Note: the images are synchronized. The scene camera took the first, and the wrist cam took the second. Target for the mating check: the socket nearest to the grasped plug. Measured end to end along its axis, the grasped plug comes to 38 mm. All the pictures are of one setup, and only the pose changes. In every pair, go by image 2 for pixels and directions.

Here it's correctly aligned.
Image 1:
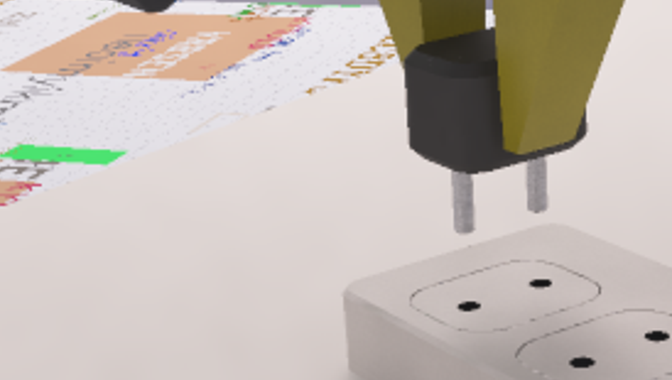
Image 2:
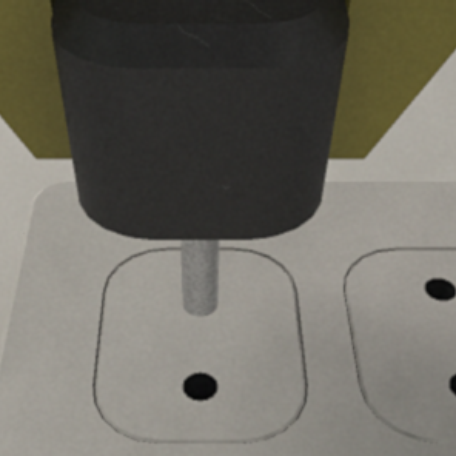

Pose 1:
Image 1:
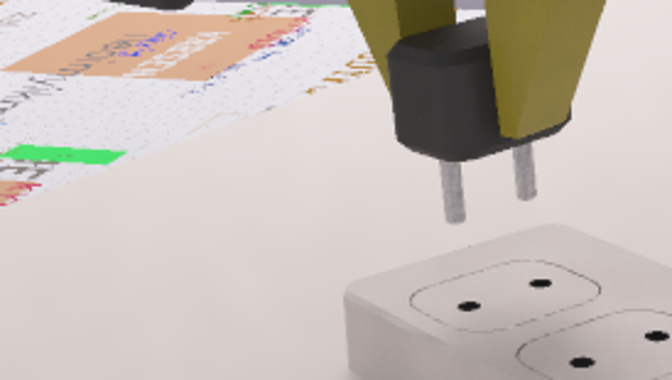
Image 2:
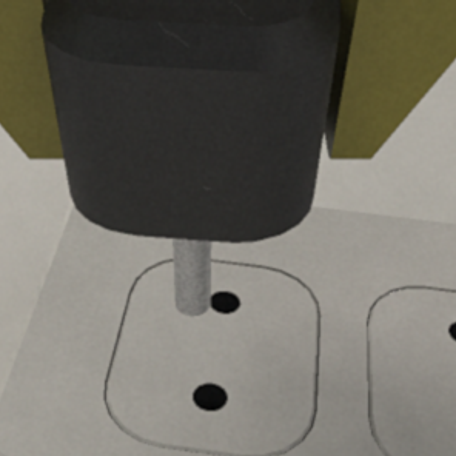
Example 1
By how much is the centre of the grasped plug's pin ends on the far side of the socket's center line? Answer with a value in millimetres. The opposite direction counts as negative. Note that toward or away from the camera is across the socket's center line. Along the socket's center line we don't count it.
0

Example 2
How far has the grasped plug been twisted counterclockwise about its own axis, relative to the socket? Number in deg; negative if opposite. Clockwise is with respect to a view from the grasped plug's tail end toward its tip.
2

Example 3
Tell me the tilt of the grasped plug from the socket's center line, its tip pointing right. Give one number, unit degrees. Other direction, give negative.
3

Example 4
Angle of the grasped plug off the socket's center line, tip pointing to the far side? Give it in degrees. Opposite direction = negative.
1
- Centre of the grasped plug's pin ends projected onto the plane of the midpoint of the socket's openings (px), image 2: (194, 343)

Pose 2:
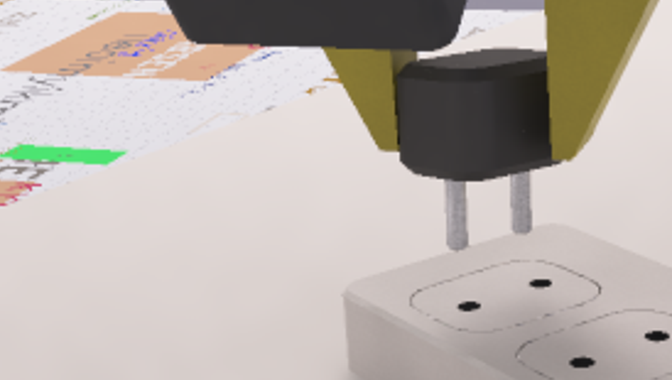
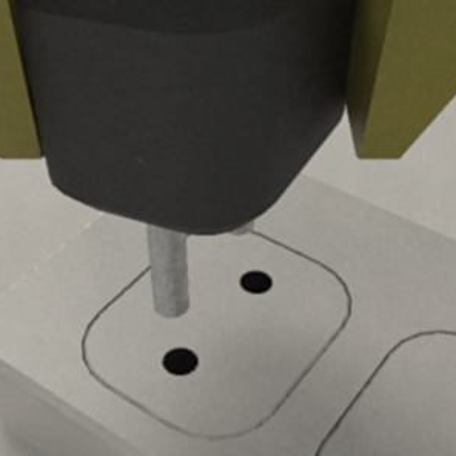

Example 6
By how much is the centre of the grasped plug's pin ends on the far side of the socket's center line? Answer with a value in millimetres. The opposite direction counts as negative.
-2

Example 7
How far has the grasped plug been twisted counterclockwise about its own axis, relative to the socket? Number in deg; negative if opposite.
9

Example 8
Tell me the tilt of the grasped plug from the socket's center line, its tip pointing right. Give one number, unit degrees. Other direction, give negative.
2

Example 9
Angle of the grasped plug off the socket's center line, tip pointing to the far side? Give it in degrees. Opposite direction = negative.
-8
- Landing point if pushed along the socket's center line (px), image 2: (206, 332)

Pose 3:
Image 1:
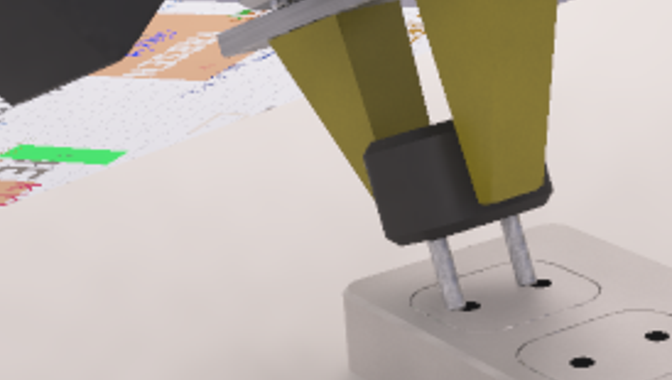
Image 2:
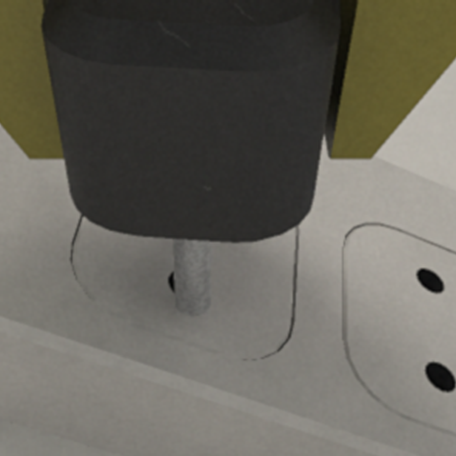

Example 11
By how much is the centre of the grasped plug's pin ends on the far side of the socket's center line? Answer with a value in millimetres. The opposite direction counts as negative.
-4

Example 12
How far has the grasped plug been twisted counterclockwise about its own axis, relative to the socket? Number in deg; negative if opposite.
1

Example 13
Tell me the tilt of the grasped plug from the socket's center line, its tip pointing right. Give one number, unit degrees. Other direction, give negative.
20
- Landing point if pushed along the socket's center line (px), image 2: (198, 257)

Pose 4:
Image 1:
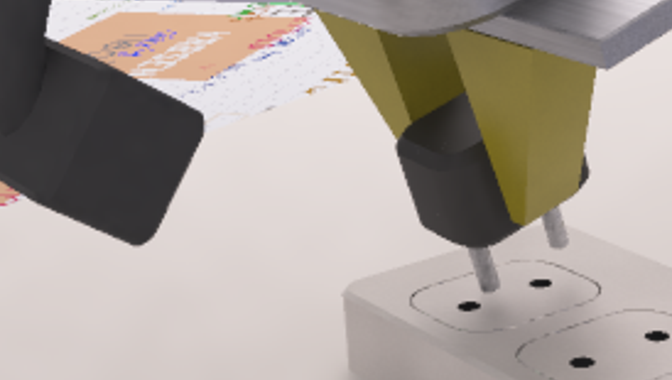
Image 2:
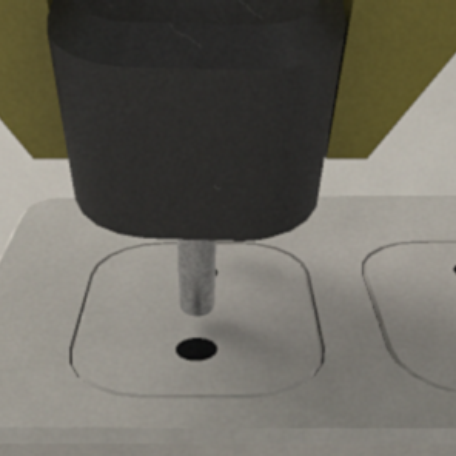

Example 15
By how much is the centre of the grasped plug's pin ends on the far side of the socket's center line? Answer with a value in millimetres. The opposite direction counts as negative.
6

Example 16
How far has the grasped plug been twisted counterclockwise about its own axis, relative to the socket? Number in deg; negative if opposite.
-2

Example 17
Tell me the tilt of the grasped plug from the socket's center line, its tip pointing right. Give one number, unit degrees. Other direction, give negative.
-1

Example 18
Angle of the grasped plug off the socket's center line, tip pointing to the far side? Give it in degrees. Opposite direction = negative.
16
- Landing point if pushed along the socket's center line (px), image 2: (200, 286)
